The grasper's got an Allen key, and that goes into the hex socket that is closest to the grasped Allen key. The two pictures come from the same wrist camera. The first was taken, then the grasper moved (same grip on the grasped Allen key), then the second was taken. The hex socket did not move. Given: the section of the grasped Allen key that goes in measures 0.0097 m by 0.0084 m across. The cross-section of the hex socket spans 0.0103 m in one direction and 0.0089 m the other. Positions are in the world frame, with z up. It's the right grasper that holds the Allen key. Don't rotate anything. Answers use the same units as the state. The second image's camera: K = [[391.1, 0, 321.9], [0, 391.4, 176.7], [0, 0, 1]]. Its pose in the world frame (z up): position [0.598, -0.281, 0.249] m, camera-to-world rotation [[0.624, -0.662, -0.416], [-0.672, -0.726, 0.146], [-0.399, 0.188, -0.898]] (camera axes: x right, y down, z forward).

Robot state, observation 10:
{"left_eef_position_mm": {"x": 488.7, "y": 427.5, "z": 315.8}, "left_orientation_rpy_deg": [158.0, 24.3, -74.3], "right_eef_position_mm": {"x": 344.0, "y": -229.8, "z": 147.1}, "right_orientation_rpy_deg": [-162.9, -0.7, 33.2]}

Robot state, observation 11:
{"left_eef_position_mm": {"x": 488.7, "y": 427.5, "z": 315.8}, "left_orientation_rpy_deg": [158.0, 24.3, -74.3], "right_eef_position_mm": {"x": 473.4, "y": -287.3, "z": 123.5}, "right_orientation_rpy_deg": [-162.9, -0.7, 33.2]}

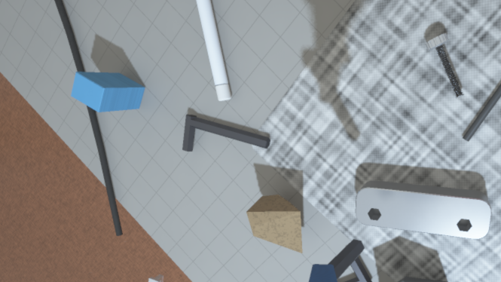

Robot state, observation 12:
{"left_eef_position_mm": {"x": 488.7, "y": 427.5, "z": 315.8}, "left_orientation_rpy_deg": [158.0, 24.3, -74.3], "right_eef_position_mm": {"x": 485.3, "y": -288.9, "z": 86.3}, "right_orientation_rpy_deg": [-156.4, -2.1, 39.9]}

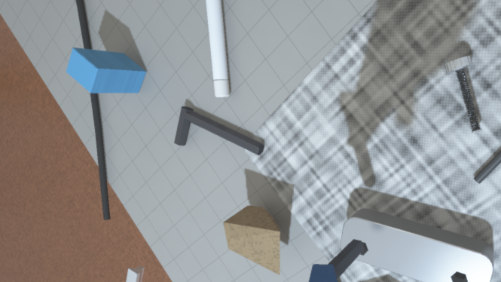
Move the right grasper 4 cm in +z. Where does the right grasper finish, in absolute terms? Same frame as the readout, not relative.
{"x": 485.3, "y": -288.9, "z": 126.3}
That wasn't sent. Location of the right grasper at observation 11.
{"x": 473.4, "y": -287.3, "z": 123.5}
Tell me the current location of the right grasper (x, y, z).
{"x": 485.3, "y": -288.9, "z": 86.3}
